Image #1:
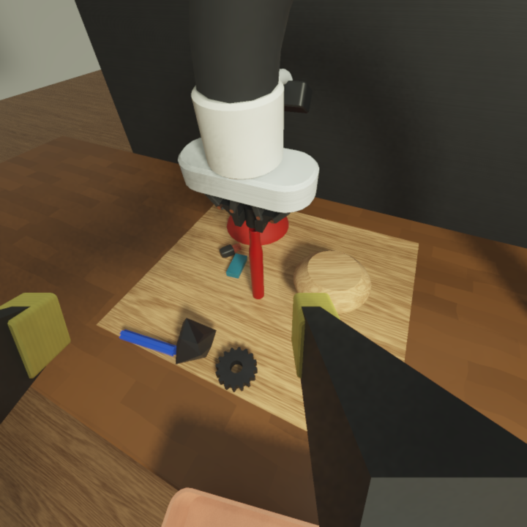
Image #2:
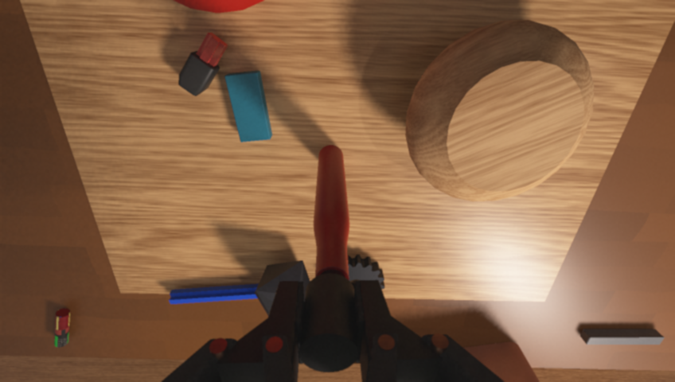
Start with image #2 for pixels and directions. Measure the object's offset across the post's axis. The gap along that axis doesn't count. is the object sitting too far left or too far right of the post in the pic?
too far left
